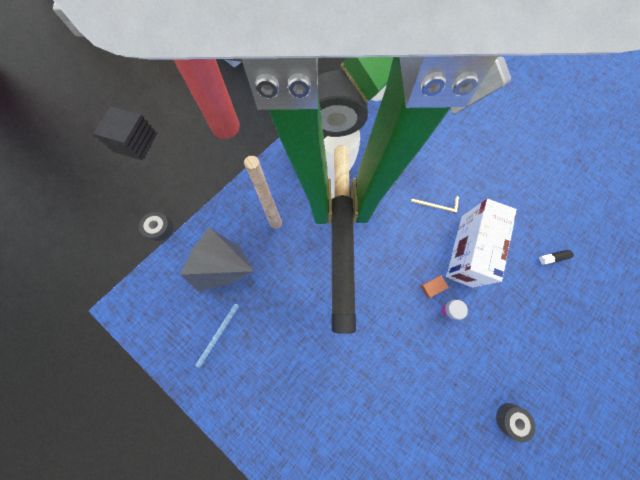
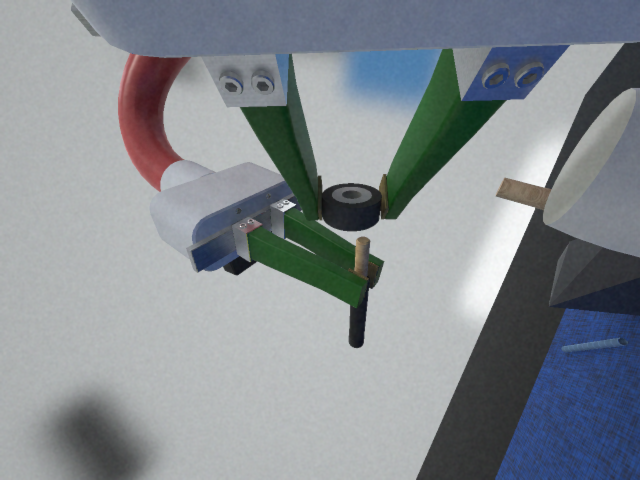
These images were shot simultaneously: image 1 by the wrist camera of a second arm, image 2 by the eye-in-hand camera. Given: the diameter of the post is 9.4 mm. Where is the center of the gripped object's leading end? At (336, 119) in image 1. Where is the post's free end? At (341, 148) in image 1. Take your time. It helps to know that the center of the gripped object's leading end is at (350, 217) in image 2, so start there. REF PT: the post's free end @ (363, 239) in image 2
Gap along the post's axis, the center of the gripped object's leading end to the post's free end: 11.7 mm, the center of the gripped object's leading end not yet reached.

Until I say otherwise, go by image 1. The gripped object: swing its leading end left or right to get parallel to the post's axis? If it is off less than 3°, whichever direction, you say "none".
none

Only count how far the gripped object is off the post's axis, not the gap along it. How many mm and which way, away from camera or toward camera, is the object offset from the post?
12.1 mm toward the camera.

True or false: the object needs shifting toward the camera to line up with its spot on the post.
False

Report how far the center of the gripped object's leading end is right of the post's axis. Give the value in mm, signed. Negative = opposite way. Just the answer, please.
-2.6

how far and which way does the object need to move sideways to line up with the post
2.6 mm right
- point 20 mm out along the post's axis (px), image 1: (340, 120)
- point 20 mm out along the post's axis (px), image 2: (365, 212)
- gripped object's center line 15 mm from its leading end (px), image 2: (351, 196)
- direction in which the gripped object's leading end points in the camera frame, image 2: [0.02, 0.81, 0.59]
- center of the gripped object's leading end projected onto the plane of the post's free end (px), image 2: (350, 232)
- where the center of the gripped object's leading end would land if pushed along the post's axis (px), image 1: (337, 137)

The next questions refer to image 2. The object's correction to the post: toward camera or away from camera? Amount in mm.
Toward camera, 8.6 mm.

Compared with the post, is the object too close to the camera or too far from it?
Too far

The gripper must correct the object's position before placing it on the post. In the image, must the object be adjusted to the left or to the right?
To the right
